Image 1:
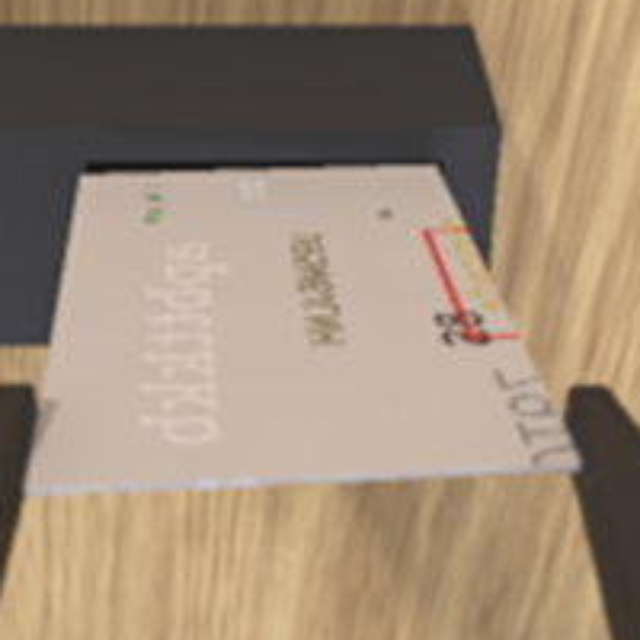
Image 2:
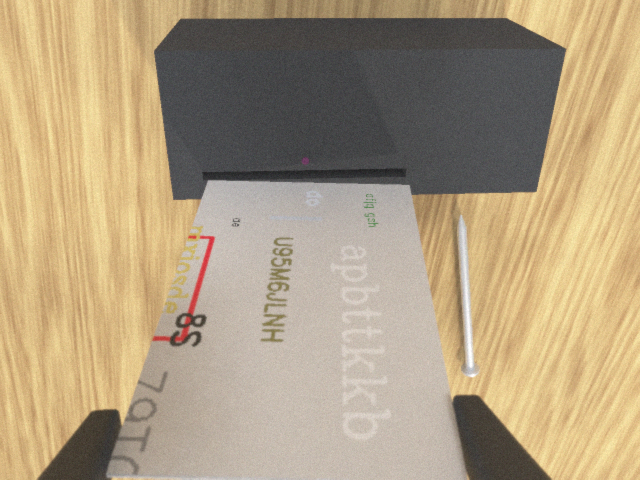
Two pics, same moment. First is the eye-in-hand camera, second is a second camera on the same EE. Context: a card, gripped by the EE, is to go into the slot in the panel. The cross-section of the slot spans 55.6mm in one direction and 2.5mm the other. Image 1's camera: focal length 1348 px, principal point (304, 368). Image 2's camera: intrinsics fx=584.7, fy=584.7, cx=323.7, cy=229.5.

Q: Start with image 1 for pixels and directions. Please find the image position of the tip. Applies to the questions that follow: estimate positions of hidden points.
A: (259, 173)

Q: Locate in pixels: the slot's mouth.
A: (265, 169)

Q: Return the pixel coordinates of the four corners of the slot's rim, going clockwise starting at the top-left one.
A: (85, 161), (444, 161), (443, 176), (87, 176)

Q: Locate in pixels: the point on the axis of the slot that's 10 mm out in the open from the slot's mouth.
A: (263, 198)

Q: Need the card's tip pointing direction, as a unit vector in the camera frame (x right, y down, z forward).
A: [-0.08, -0.47, 0.88]

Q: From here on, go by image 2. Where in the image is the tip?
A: (308, 183)

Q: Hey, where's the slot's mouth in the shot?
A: (305, 174)

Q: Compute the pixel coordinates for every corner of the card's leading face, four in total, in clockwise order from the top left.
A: (213, 180), (404, 184), (403, 187), (213, 182)

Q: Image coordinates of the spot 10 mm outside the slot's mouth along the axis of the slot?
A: (307, 190)

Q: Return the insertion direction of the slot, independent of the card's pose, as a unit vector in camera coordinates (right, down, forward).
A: [-0.07, -0.49, 0.87]

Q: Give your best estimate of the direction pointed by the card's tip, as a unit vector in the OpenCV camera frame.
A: [0.02, -0.58, 0.81]

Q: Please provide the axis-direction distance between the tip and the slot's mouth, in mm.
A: 3.6 mm

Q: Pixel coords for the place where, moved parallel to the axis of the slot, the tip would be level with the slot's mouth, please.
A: (308, 178)

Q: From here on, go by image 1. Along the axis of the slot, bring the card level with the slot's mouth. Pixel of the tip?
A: (260, 162)

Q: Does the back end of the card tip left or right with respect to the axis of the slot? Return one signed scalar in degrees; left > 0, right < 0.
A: -4.4

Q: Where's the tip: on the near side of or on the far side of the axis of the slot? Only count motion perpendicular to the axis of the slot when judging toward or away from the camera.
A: near side

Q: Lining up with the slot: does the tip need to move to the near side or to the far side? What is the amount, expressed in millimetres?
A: far side, 1.0 mm

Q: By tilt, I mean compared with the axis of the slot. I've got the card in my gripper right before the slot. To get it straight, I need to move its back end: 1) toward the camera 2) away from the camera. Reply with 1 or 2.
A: 2

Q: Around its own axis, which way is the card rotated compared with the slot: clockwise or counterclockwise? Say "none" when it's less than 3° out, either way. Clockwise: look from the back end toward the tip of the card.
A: none

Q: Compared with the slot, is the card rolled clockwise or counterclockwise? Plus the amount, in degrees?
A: clockwise, 0.2°

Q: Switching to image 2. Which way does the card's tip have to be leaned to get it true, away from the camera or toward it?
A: Away

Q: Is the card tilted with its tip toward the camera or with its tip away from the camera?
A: It's tilted 5.6° with its tip toward the camera.
